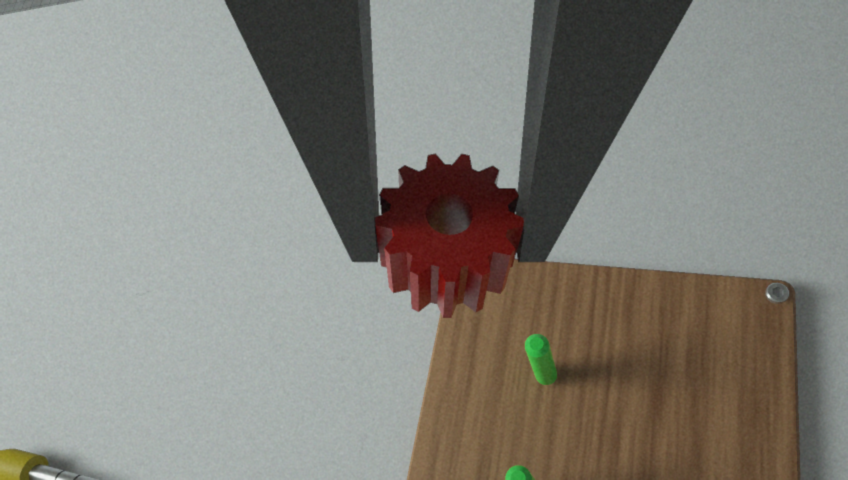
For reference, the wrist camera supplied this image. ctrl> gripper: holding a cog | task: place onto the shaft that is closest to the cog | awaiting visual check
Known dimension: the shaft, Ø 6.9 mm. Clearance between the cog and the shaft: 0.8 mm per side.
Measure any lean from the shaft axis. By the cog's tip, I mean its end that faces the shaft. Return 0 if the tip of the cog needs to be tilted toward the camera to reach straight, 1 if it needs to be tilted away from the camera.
0
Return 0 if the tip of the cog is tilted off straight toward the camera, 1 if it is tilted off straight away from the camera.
1
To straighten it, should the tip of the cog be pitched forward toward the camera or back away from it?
The tip should be pitched forward toward the camera.
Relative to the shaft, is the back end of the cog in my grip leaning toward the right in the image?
Yes
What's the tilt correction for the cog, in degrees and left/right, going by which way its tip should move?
13° right
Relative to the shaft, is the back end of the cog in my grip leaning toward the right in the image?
Yes
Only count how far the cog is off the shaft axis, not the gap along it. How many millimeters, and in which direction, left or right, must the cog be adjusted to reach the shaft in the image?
12 mm, right
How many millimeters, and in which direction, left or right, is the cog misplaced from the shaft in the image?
12 mm, left
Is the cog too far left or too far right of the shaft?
left
